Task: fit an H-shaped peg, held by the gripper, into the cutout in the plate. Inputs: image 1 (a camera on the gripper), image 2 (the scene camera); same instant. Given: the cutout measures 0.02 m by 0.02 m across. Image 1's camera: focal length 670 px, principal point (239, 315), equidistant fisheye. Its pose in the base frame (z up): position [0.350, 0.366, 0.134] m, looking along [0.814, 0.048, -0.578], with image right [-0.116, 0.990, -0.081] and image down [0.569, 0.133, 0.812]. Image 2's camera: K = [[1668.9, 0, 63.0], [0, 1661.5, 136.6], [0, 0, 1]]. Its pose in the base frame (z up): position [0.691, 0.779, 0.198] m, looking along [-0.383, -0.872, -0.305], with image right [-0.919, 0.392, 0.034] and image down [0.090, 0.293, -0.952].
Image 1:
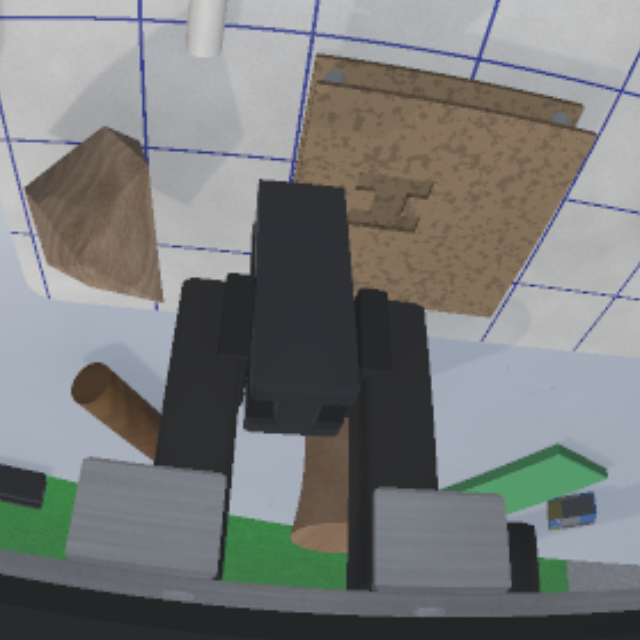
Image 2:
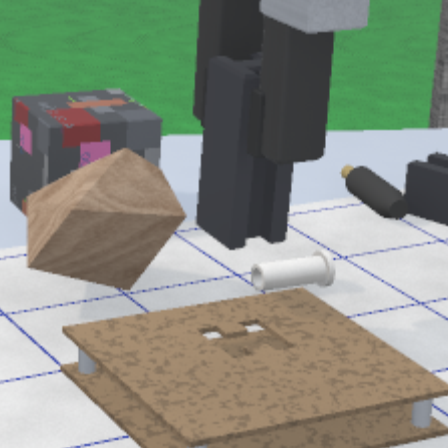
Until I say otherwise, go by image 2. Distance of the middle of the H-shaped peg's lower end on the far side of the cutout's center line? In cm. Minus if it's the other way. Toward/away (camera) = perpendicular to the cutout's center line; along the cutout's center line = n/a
2.9

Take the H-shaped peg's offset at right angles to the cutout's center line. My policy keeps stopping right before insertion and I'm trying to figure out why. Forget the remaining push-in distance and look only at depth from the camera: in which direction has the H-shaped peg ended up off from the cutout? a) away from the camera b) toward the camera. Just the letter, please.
a
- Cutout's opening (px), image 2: (245, 338)
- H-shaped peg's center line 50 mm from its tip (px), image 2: (255, 72)

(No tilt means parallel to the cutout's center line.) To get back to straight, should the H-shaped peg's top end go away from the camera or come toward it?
Away

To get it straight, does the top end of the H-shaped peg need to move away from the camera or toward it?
Away
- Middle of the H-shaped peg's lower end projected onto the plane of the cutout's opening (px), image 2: (235, 296)
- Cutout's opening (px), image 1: (388, 204)
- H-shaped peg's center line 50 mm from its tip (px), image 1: (298, 402)
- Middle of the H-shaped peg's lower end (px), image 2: (240, 235)
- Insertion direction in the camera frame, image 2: [-0.03, 0.95, 0.30]
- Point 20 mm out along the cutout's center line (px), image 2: (250, 271)
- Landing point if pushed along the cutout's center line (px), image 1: (297, 155)
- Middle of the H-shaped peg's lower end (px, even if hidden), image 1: (296, 209)
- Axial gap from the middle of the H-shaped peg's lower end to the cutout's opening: 1.9 cm

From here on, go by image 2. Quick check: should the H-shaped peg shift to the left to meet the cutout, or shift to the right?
It should shift to the right.
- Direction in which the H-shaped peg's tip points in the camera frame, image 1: [0.04, -0.82, 0.57]
